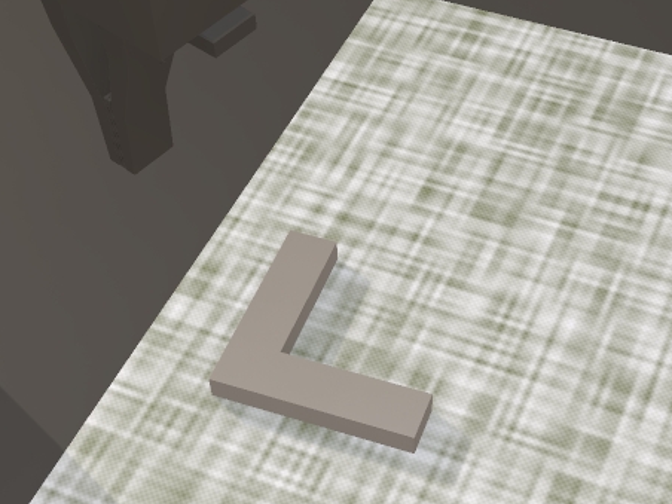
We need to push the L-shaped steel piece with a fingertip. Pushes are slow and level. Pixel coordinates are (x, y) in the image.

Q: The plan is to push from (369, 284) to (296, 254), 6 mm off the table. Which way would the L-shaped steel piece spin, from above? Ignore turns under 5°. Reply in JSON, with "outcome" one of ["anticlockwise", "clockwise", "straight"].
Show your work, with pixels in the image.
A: In the image, it goes mostly left.
The center of mass is at (305, 351).
The push's line passes above the center of mass.
Pushing left, above the center of mass, turns it counterclockwise.
Answer: {"outcome": "anticlockwise"}
